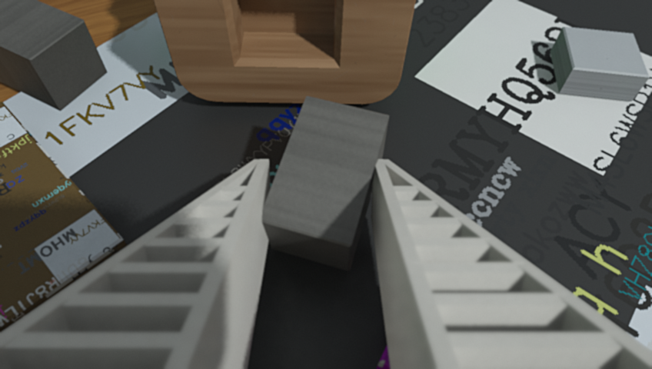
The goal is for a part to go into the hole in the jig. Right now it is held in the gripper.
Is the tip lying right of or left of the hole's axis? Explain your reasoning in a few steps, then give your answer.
Tip at x=347, y=127, hole at x=284, y=22
Gap along the axis ≈ 23.8 mm
Pushed straight in, it lands at x=345, y=69
Its miss has a component of 62.0 px right
Scale that way ≈ 3.36 px/mm
Offset = 62.0 / 3.36 = 18.5 mm
Final answer: right
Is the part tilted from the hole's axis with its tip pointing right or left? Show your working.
Tip at x=347, y=127
30 mm back along its center line: x=315, y=222
If it were straight, that would be at x=350, y=217
The difference has a component of 33.6 px left
At about 3.95 px/mm, that's 33.6 / 3.95 = 8.5 mm
Its back end leans asin(8.5 / 30) = 16° that way, so its tip points right
Final answer: right
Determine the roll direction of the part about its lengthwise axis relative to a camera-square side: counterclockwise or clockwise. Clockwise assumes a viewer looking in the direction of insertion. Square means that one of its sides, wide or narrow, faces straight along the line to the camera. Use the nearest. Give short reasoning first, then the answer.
Across its tip, its midline runs from x=310, y=118 to x=384, y=136
Square to the camera, that would run from x=310, y=114 to x=383, y=139
So it's rolled about 9° counterclockwise
Final answer: counterclockwise
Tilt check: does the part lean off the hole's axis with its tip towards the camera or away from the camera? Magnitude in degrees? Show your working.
If it were straight, the part would be seen about 48° from end-on
It's seen about 60° from end-on
Its back end leans 60 - 48 = 12° away from the camera, so its tip points towards the camera
Final answer: towards, 12 degrees
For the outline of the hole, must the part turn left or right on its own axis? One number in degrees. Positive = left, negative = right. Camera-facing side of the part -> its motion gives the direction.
-1
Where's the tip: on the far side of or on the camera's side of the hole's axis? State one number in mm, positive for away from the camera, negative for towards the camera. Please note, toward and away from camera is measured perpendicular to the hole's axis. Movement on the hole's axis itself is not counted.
16.9
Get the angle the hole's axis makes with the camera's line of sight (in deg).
36 degrees
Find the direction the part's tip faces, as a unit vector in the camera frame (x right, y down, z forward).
[0.29, -0.87, 0.40]
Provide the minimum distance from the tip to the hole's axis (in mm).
25.0 mm
